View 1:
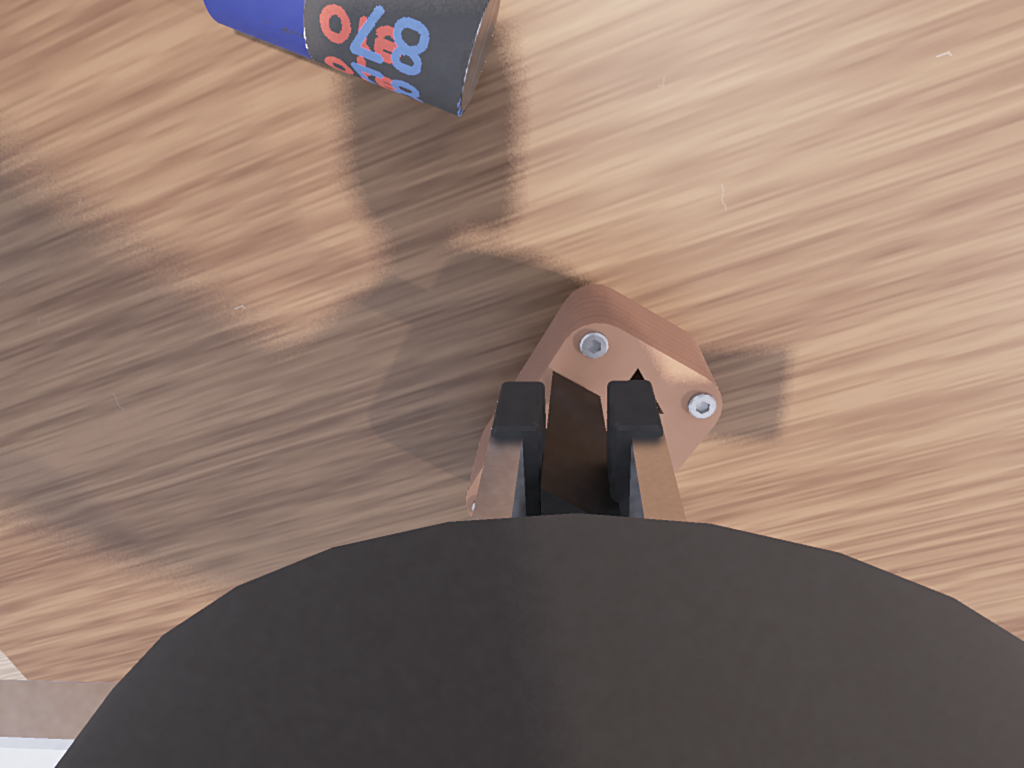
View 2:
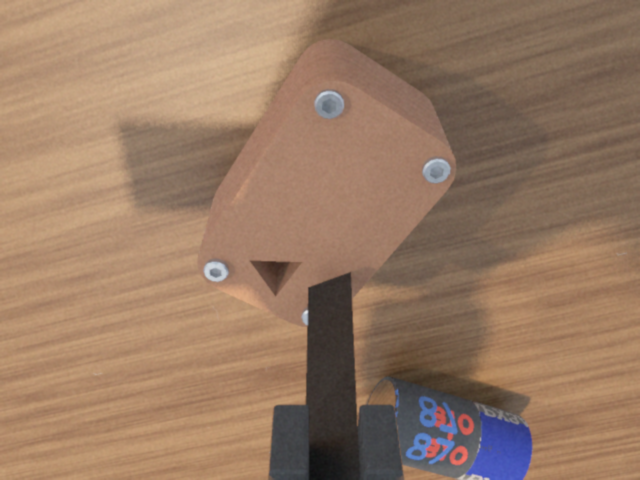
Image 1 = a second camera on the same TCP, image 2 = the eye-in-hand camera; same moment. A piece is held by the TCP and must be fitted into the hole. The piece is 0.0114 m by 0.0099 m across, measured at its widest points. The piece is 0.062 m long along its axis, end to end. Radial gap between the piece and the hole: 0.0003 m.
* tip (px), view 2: (335, 287)
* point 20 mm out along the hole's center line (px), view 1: (645, 445)

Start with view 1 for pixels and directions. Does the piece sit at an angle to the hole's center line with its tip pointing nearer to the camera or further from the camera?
further

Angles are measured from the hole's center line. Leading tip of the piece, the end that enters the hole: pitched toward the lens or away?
Away
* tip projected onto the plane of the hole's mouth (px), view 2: (335, 280)

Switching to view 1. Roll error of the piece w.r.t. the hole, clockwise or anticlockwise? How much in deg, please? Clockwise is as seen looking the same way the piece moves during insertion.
anticlockwise, 32 deg

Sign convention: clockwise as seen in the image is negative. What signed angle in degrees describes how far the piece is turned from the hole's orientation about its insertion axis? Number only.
32
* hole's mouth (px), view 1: (635, 398)
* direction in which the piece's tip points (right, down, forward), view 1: [0.08, -0.24, 0.97]
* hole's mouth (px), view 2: (275, 273)
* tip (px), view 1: (568, 396)

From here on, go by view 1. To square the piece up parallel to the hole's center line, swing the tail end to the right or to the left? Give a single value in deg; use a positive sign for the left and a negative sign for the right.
1

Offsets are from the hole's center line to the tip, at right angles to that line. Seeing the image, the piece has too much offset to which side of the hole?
The left
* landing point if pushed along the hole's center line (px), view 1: (568, 390)

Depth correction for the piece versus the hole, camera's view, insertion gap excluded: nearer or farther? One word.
farther

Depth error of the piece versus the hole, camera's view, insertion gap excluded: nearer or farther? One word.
nearer
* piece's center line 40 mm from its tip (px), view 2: (339, 448)
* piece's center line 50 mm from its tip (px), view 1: (568, 491)
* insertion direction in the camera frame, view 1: [0.07, -0.42, 0.90]
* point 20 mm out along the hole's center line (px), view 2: (270, 331)

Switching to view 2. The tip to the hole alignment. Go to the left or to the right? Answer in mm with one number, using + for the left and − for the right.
14.4

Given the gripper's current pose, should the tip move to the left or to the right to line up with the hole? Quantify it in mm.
left, 14.4 mm
